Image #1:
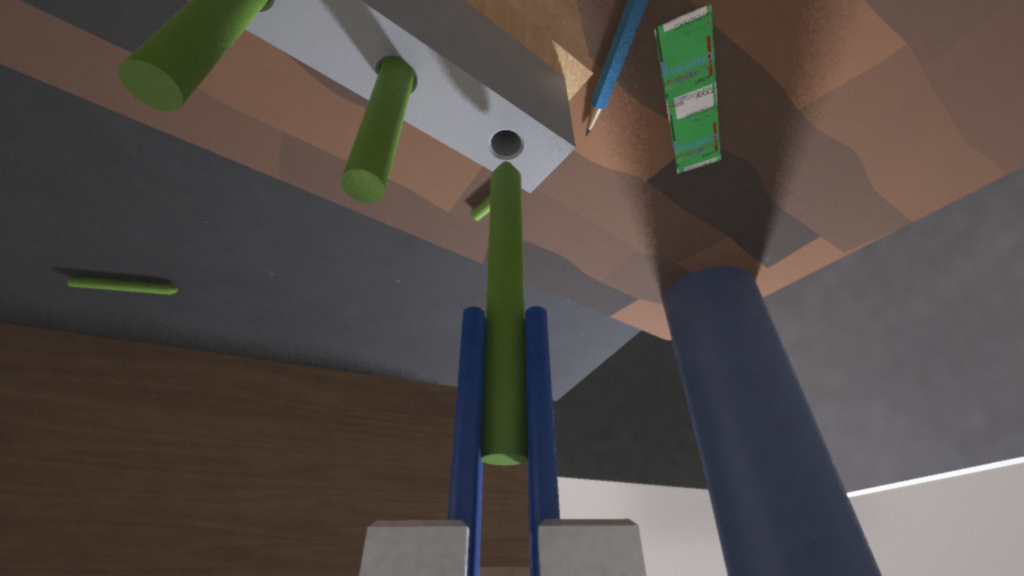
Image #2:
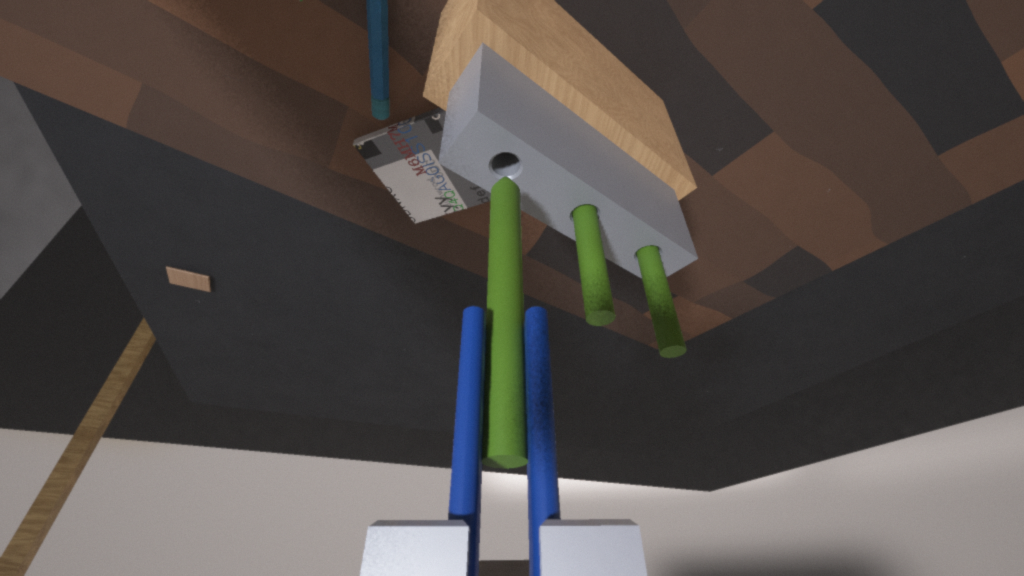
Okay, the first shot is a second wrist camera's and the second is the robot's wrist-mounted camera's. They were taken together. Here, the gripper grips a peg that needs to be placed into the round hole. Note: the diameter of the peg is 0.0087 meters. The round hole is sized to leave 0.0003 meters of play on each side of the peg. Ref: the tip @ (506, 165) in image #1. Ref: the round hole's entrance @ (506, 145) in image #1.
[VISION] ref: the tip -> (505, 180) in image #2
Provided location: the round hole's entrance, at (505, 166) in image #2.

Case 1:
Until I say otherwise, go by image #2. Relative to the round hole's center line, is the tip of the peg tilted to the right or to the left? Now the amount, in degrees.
left, 0.1°
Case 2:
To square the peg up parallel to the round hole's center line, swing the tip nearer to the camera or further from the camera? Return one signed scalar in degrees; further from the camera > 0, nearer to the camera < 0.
-1.5
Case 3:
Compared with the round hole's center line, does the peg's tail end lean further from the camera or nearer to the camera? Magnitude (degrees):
nearer, 1.5°
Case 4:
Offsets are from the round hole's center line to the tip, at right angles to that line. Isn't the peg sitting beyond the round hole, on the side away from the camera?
No
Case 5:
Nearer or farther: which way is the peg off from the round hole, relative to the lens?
Nearer
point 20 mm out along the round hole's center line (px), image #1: (505, 189)
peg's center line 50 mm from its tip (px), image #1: (505, 311)
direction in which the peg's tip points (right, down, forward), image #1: [0.00, -0.82, 0.57]
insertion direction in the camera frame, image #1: [-0.01, -0.81, 0.59]
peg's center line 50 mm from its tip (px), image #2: (505, 319)
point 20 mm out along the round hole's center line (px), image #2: (505, 210)
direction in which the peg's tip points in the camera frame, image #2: [-0.01, -0.79, 0.61]
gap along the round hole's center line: 8.3 mm
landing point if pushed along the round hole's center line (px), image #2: (505, 163)
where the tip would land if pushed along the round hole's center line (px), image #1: (506, 148)
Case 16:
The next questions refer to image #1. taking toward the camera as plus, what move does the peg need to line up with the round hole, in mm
+1.1 mm
